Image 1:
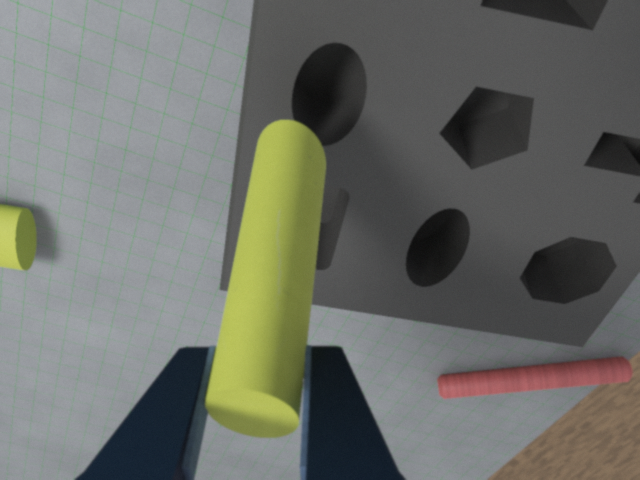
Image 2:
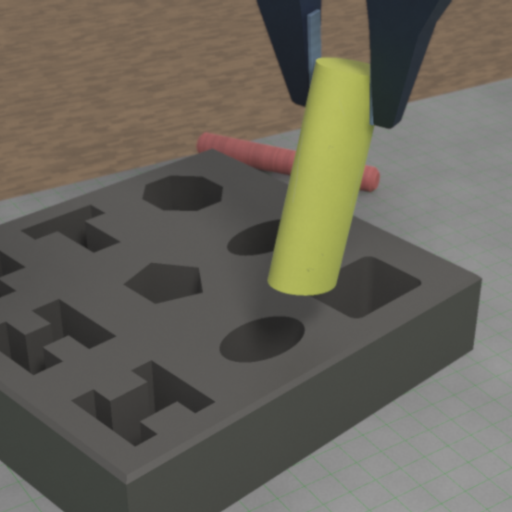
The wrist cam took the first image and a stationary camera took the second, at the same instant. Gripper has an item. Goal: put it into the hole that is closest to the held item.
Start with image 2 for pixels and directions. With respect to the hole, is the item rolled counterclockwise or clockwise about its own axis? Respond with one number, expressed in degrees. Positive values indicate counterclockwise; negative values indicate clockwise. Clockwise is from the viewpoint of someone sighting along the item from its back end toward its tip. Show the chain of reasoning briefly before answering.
Across its tip, its midline runs from [278, 270] to [327, 291]
Matched to the hole, that would run from [282, 270] to [323, 292]
So it's rolled about 13° counterclockwise
Answer: 13
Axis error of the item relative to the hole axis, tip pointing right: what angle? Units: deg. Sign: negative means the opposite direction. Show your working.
Tip at [302, 281]
50 mm back along its center line: [343, 103]
If it were straight, that would be at [306, 109]
The difference has a component of 38.3 px right
At about 3.95 px/mm, that's 38.3 / 3.95 = 9.7 mm
Its back end leans asin(9.7 / 50) = 11° that way, so its tip points left
Answer: -11
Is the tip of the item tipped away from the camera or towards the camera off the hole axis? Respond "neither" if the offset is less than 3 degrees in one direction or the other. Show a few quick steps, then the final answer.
If it were straight, the item would be seen about 59° from end-on
It's seen about 70° from end-on
Its back end leans 70 - 59 = 11° away from the camera, so its tip points towards the camera
Answer: towards
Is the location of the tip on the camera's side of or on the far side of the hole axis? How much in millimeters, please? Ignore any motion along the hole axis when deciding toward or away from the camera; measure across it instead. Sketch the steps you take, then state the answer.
Image 2: tip at [302, 281], hole at [262, 338]
Image 1: tip at [291, 161], hole at [328, 97]
Let g be the gap along the axis, d the offset away from image 2's camera, and s the offset to the right in image 2
s ≈ 10.8 mm
In image 2 it looks 15.8 mm out along the axis: 0.83 g + 0.56 d - 0.01 s = 15.8
In image 1 it looks -8.0 mm across the axis (right is positive): 0.59 d - 0.81 s = -8.0
Solving: g = 18.3 mm, d = 1.3 mm
Answer: far side, 1.3 mm
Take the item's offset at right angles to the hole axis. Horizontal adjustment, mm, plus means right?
-10.8 mm
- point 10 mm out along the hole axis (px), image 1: [327, 116]
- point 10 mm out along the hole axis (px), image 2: [262, 308]
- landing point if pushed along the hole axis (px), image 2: [301, 336]
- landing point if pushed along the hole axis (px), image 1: [296, 122]
